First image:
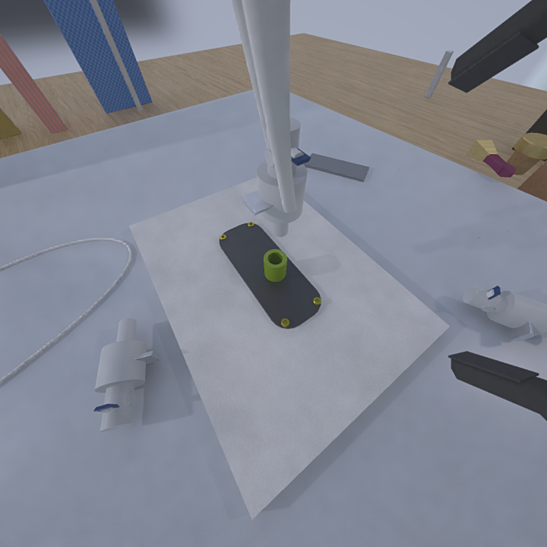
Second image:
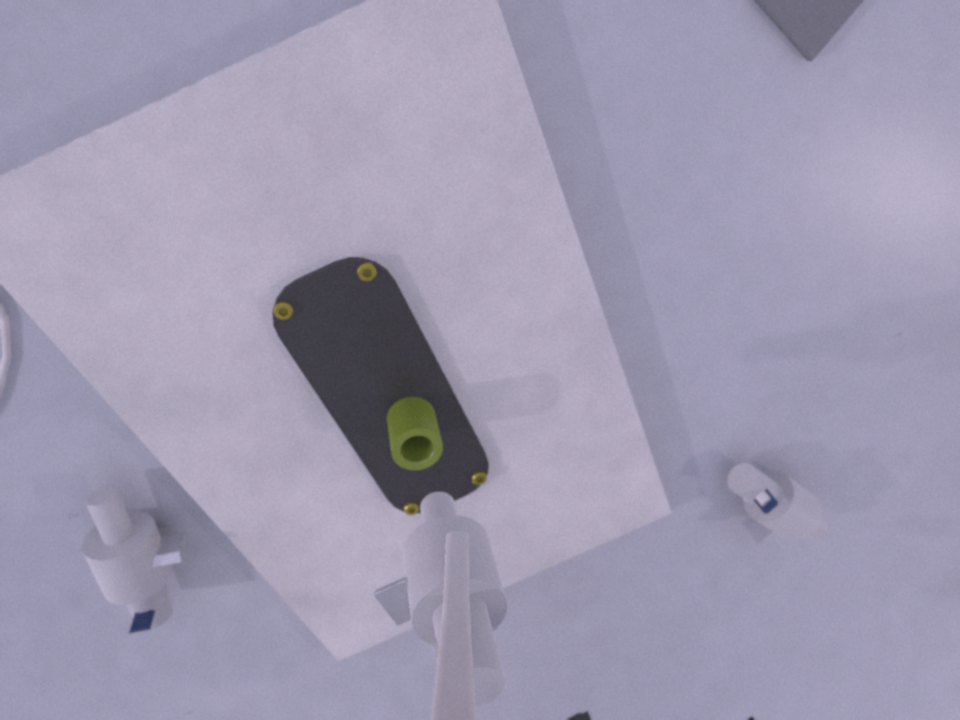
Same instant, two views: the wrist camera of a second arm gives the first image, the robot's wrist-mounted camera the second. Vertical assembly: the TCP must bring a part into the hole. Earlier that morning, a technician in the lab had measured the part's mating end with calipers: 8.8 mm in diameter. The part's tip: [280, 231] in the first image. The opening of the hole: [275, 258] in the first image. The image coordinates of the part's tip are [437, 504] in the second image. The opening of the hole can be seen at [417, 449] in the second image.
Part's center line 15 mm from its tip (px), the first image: [280, 209]
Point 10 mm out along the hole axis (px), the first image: [275, 248]
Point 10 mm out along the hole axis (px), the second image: [421, 471]
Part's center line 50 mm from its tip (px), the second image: [472, 676]
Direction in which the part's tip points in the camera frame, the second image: [-0.19, -0.49, 0.85]
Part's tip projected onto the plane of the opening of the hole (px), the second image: [425, 449]
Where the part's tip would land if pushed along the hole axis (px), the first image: [279, 257]

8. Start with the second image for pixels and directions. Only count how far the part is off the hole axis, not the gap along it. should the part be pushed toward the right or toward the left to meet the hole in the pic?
toward the left

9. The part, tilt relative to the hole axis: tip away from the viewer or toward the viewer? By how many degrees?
0.0°

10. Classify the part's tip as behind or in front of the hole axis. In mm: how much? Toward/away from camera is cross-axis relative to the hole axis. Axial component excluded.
Behind, 0.5 mm

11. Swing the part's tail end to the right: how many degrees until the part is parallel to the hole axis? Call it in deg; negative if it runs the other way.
0.0
